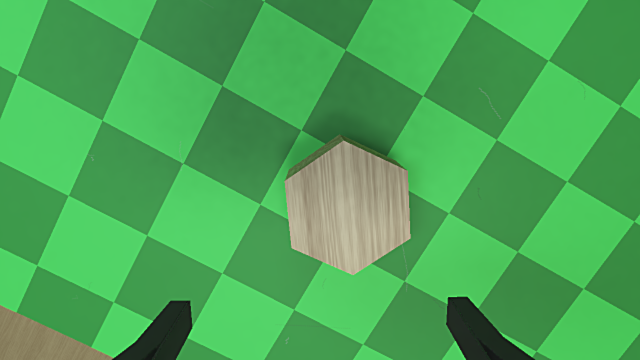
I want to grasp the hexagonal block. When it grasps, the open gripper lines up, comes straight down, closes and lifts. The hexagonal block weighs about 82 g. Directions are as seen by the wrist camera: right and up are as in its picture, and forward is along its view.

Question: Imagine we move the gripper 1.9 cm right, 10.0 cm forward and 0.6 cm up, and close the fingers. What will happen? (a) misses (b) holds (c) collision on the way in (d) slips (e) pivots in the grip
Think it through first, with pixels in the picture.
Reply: Open fingertips: (274, 250) and (426, 248)
Their height above the table: 1.8 cm
Way in: clear.
The fingers overlap it by 1.7 cm from their tips.
They meet a corner or a slope.
That's too steep for friction to hold.
Answer: d

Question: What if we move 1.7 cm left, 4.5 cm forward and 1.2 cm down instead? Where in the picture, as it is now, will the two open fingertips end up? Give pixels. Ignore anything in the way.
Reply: (185, 308) and (380, 305)

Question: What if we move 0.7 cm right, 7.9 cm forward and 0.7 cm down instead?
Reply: (248, 279) and (414, 277)
